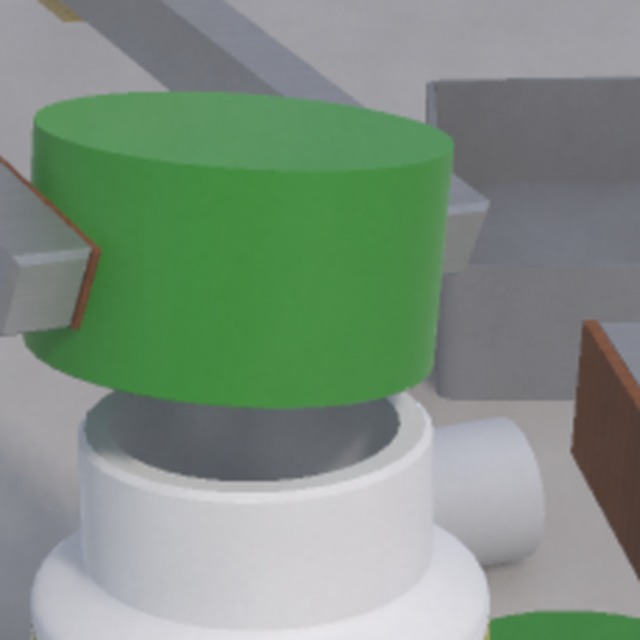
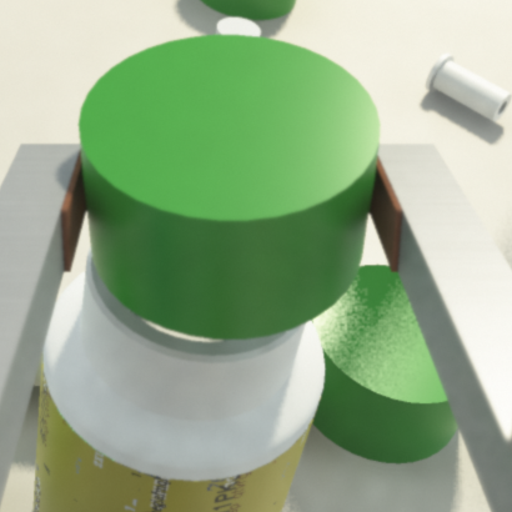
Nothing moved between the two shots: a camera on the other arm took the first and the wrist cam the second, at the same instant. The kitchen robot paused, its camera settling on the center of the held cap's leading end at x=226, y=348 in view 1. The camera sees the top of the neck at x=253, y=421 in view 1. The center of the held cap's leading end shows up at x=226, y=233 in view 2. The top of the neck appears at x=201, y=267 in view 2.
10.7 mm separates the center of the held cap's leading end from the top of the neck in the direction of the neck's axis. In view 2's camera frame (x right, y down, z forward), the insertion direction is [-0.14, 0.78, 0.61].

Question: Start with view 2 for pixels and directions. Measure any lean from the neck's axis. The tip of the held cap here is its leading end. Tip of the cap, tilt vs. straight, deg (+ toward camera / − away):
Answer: -2°
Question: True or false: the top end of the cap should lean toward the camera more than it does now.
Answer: False
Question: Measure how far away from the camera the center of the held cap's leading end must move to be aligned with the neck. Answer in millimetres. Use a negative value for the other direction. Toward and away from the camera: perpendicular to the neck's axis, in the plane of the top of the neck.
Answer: 0.5
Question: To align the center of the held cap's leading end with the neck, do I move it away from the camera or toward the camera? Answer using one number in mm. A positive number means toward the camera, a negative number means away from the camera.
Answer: -0.5
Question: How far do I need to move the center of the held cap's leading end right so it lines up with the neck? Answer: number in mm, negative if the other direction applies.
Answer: -3.4
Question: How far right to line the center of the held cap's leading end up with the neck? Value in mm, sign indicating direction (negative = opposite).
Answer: -3.4
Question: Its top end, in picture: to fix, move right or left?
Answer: right
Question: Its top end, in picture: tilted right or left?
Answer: left
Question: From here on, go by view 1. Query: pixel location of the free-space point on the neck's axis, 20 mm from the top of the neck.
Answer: x=249, y=274
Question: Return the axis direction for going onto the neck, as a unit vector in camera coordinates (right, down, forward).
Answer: [0.06, 0.94, 0.35]
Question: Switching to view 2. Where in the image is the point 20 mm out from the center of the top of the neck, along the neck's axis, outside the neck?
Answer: x=216, y=191
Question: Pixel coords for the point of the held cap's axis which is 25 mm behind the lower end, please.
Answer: x=228, y=130
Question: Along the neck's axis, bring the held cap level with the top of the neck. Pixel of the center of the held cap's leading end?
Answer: x=218, y=273
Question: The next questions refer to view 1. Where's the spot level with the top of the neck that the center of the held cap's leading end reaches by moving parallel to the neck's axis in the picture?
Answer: x=228, y=426
